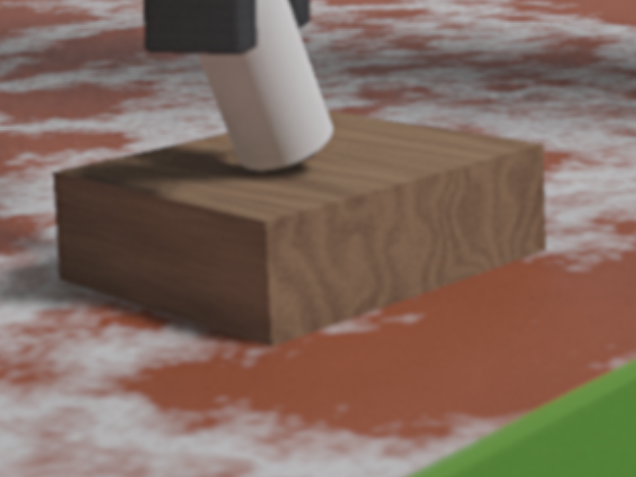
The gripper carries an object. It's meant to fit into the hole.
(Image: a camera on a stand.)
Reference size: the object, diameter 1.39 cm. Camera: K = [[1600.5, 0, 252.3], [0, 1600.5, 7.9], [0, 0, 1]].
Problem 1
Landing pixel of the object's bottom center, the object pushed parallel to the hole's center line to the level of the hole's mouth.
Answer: (285, 169)
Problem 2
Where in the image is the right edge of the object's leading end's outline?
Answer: (332, 127)
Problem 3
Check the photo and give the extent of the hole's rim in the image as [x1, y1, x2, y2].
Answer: [216, 143, 315, 165]
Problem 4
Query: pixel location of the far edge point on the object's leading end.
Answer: (279, 121)
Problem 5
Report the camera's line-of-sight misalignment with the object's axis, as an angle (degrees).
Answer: 64
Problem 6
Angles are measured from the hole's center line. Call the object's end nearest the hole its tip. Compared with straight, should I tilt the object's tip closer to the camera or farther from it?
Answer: Closer to the camera.
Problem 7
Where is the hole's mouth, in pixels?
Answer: (265, 154)
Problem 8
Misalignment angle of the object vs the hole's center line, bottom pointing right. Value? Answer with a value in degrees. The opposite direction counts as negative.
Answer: 16
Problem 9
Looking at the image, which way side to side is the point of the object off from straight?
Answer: Right
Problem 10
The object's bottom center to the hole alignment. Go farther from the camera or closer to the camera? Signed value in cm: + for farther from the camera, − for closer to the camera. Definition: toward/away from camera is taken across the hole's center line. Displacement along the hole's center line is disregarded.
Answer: 1.03
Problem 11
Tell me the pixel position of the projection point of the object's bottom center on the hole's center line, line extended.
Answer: (264, 128)
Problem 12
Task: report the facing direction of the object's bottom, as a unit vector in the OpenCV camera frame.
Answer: [0.32, 0.88, 0.36]
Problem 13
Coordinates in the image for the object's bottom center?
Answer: (284, 142)
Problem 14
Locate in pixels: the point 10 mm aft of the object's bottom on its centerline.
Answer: (261, 80)
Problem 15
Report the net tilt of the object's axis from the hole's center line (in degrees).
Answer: 22
